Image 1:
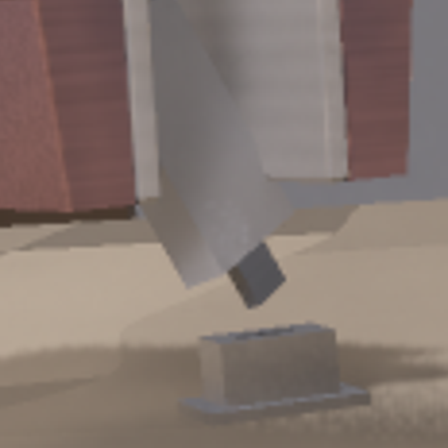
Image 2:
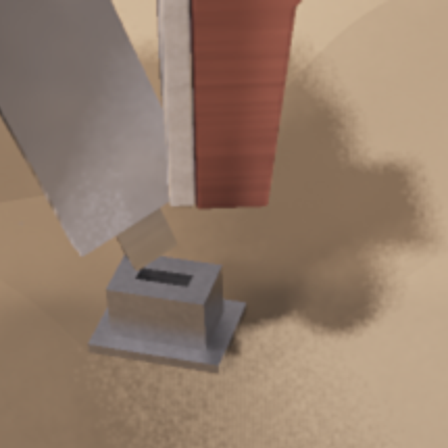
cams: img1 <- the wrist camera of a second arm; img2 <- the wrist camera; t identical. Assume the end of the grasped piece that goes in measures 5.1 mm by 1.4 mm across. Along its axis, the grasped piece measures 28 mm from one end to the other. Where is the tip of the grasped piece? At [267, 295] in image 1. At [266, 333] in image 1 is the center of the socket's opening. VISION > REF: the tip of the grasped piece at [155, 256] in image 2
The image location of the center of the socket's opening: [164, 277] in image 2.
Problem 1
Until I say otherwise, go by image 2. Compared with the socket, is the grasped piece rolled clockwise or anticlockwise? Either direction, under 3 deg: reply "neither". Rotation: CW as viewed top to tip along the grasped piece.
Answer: Anticlockwise
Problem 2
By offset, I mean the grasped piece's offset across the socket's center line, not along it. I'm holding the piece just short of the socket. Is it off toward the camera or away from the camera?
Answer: It's off toward the camera.
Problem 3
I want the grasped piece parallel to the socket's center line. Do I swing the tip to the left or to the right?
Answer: Left
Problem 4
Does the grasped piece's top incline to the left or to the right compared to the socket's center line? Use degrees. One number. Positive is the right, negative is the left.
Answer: -22
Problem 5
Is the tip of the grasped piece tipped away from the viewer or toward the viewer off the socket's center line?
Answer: Toward
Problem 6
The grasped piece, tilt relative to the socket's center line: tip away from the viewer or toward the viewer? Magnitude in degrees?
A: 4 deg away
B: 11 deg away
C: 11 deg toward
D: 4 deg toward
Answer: C
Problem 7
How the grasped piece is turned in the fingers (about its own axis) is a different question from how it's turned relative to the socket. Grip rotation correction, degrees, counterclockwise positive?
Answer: -17°
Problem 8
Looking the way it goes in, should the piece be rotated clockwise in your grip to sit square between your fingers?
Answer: Yes
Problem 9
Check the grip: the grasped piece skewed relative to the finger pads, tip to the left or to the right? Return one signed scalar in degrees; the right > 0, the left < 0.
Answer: 24
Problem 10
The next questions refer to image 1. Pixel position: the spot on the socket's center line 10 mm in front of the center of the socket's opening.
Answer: [257, 222]
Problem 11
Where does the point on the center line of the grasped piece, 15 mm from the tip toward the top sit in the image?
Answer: [185, 148]
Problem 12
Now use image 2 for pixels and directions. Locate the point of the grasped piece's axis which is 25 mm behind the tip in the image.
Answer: [27, 7]
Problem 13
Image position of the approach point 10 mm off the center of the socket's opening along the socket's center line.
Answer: [156, 188]
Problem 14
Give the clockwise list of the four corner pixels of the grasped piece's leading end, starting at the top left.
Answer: [132, 268], [174, 241], [178, 244], [135, 272]
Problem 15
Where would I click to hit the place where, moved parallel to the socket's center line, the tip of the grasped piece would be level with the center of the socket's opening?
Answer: [158, 287]
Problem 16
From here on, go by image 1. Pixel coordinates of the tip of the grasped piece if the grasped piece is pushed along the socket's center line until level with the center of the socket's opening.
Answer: [271, 335]
